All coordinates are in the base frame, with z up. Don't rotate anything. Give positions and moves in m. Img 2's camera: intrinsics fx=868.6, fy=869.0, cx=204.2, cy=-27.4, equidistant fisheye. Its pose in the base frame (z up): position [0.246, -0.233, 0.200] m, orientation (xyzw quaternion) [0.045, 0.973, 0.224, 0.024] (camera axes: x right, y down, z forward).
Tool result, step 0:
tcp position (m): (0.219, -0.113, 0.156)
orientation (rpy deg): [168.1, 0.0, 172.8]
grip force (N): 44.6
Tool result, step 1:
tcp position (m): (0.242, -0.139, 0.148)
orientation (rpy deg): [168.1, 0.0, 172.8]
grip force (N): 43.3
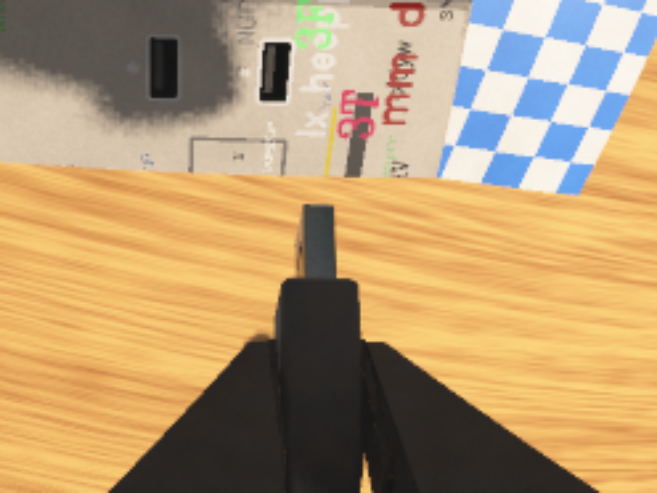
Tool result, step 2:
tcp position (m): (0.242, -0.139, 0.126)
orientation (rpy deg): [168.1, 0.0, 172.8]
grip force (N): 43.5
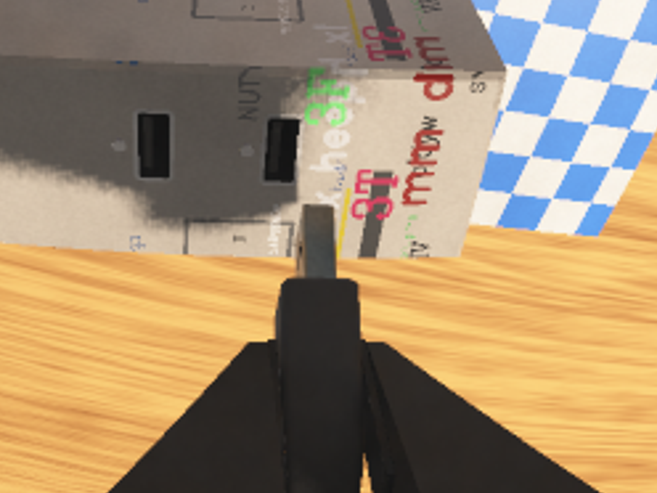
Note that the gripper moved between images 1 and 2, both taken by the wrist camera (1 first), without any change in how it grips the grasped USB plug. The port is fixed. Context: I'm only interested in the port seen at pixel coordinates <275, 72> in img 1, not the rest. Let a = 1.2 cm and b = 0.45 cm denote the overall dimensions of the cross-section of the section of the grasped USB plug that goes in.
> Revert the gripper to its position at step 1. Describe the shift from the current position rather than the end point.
(0.000, 0.000, 0.022)
